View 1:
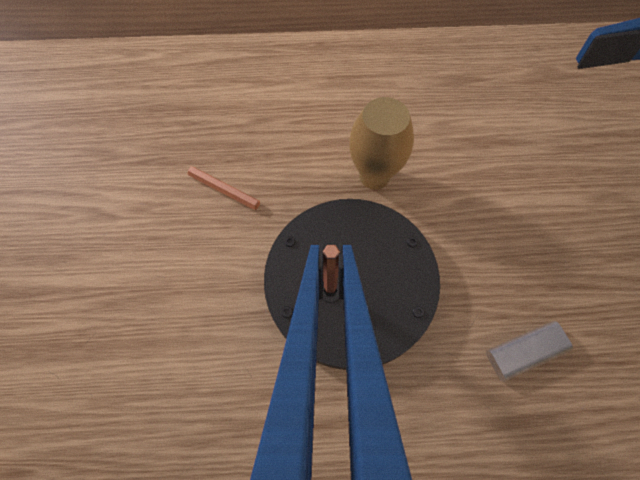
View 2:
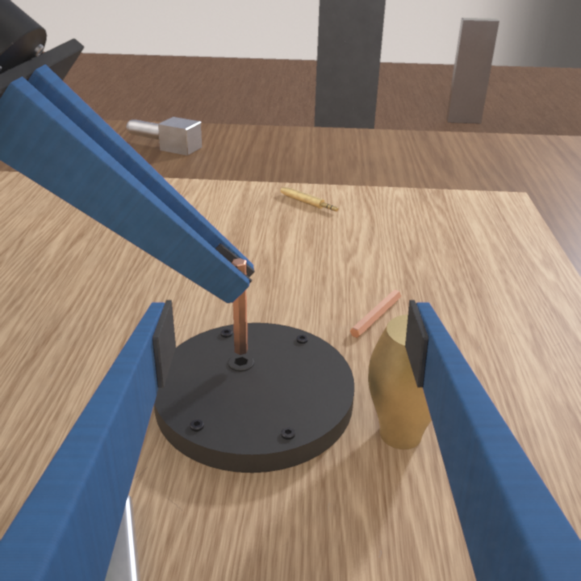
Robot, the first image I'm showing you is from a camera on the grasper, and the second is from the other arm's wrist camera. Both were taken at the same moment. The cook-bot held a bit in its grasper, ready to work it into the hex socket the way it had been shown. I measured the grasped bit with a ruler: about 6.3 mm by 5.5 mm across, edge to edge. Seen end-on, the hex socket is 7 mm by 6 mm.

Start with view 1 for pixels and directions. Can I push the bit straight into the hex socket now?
Yes. It's lined up and straight, so push it straight in.
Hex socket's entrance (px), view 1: (330, 290)
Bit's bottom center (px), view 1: (330, 287)
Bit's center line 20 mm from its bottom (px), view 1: (330, 273)
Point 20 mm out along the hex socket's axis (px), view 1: (330, 278)
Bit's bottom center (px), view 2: (241, 351)
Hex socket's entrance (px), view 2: (241, 361)
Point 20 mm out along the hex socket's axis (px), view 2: (240, 325)
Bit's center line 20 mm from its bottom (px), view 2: (240, 314)
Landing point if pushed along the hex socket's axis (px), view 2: (241, 361)
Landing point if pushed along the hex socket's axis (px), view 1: (330, 290)
